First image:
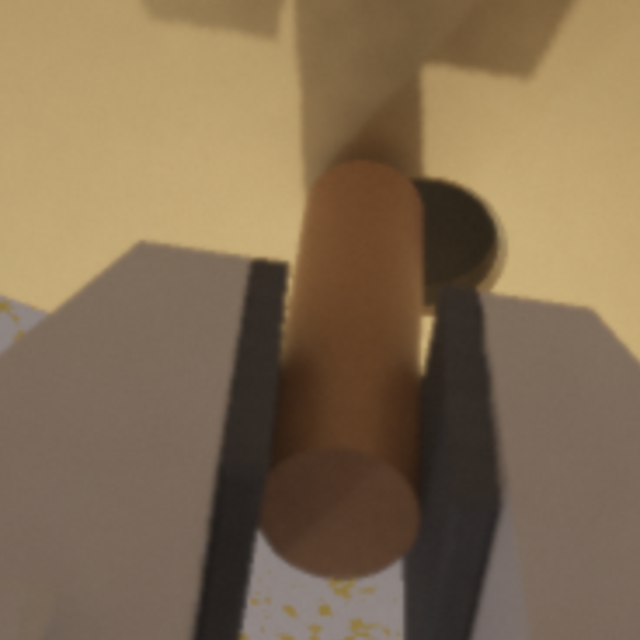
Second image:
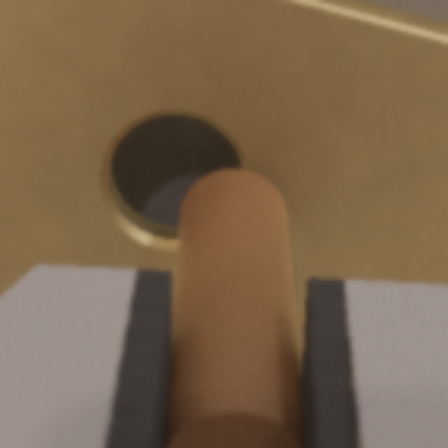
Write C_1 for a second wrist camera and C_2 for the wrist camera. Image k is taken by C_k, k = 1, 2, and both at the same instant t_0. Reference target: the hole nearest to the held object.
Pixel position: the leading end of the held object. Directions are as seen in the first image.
[363, 214]

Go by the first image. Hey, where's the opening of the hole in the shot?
[423, 248]

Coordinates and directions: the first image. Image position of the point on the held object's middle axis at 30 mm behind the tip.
[339, 482]

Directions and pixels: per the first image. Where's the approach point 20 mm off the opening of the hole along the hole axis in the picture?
[422, 429]

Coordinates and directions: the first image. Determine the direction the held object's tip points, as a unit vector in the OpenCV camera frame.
[0.09, -0.38, 0.92]

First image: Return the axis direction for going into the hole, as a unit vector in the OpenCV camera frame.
[0.09, -0.43, 0.90]

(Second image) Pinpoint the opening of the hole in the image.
[175, 181]

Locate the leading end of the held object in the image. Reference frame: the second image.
[233, 217]

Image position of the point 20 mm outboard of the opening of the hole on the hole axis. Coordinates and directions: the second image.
[159, 294]

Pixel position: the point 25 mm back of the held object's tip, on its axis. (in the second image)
[234, 398]

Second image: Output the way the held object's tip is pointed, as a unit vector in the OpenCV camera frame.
[0.04, -0.36, 0.93]

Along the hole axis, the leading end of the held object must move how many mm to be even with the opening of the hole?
0.8 mm

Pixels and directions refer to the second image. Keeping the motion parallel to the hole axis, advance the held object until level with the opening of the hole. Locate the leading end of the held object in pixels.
[233, 213]

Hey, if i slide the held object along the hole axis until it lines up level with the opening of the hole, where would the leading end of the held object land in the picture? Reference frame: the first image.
[363, 208]

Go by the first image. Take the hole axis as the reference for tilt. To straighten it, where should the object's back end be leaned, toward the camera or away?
It should be leaned away from the camera.

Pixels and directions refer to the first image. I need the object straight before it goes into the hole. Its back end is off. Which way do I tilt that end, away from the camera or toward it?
Away from the camera.

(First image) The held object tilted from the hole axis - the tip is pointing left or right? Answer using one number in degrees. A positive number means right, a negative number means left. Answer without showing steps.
0

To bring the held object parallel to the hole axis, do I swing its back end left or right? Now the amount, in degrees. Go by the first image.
0°

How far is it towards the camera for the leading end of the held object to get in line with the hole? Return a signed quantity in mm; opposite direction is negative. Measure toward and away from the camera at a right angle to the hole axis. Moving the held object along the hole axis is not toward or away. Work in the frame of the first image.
-3.2

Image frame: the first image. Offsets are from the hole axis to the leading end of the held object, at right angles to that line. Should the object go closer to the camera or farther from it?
Farther

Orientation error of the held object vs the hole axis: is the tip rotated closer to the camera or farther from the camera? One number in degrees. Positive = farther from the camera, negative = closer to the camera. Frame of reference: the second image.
-3

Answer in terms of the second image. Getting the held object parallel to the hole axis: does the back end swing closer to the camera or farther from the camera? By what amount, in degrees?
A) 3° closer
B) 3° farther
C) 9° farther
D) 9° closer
A

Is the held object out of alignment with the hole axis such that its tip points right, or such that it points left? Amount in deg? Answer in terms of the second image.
left, 1°

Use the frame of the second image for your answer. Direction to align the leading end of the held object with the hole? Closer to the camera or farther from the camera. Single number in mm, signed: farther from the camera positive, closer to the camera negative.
-2.4

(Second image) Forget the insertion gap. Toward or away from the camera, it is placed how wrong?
Too far away from the camera
